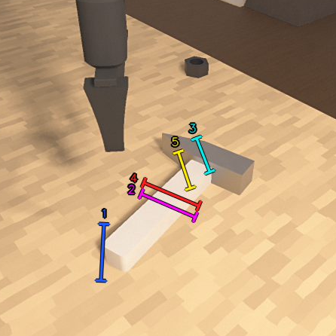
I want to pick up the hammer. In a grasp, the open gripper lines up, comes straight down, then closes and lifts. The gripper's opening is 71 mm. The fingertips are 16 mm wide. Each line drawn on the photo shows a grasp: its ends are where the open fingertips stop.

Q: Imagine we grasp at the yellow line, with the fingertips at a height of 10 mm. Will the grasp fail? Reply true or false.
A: true
